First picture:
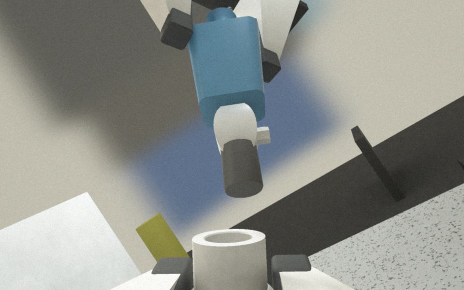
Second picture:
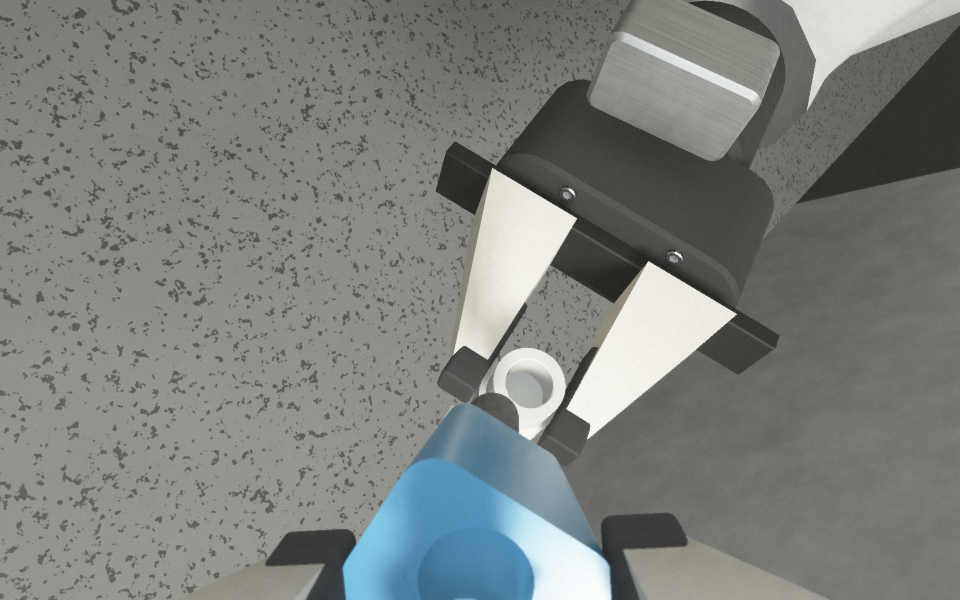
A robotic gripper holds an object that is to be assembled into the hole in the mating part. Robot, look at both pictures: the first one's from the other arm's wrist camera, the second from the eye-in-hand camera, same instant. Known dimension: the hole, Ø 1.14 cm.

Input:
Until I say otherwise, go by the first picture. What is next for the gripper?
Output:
Tilt the object's back end 4 degrees right and 31 degrees closer to the camera, pivoting on its leading end. Shift the object 4.4 mm left and 14.1 mm closer to the camera. Then slide it straight in.
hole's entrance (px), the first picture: (228, 236)
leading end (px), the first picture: (244, 189)
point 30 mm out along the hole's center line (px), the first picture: (223, 110)
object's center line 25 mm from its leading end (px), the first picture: (234, 120)
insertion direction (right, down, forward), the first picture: [0.04, 1.00, -0.06]
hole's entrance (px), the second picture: (529, 383)
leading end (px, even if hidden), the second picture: (492, 417)
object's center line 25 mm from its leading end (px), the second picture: (488, 460)
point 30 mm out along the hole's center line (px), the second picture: (563, 342)
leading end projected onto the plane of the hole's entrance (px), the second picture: (485, 426)
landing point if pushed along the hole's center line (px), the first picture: (245, 224)
